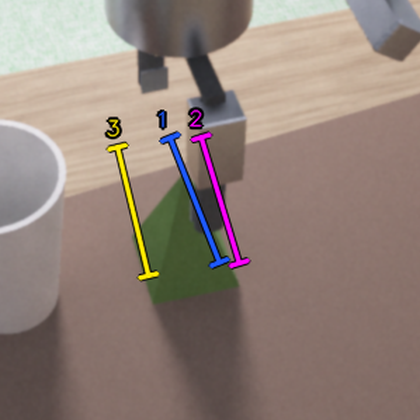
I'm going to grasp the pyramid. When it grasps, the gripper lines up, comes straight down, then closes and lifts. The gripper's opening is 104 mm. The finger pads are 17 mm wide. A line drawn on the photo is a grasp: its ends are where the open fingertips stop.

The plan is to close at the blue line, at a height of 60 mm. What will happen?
It's held firmly, and lifts cleanly.
